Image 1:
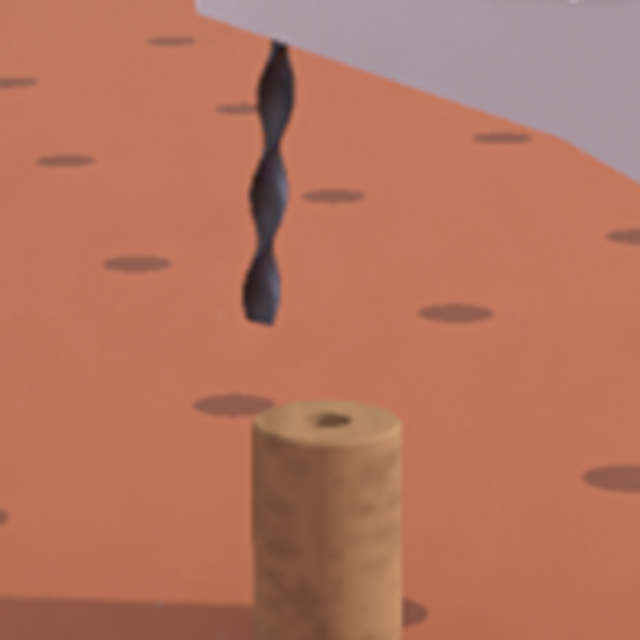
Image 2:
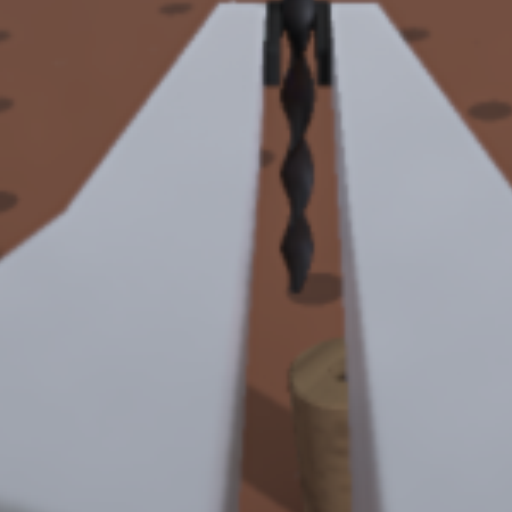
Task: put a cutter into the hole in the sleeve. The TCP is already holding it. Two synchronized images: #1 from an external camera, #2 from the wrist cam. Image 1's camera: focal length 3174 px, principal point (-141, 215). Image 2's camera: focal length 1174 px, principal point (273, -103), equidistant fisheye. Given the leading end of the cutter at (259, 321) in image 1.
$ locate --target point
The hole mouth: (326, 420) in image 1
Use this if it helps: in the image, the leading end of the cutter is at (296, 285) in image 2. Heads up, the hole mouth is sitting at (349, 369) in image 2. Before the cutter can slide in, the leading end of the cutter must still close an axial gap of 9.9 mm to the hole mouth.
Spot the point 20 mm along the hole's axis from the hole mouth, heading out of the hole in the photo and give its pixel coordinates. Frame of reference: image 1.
(325, 214)
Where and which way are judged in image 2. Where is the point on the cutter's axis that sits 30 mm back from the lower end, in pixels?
(297, 41)
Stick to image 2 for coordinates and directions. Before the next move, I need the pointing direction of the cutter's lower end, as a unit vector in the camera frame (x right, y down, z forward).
[0.00, 0.97, 0.24]
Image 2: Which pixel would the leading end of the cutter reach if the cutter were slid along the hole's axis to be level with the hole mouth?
(304, 354)
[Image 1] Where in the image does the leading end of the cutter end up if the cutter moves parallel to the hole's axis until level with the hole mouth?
(260, 422)
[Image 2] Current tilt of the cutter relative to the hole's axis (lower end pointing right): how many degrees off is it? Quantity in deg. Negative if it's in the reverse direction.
-6
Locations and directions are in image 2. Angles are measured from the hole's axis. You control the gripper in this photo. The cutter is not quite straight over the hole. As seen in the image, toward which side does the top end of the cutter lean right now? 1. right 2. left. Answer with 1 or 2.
1
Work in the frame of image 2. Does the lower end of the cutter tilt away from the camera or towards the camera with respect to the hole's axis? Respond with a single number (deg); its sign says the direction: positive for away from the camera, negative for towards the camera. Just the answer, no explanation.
1
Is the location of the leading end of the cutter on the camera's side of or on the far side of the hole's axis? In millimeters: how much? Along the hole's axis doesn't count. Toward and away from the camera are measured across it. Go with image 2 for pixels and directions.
Far side, 3.8 mm
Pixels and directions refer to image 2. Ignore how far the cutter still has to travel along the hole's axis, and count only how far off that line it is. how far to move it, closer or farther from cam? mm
closer, 3.8 mm
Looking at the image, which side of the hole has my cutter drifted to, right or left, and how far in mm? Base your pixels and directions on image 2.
Left, 5.0 mm
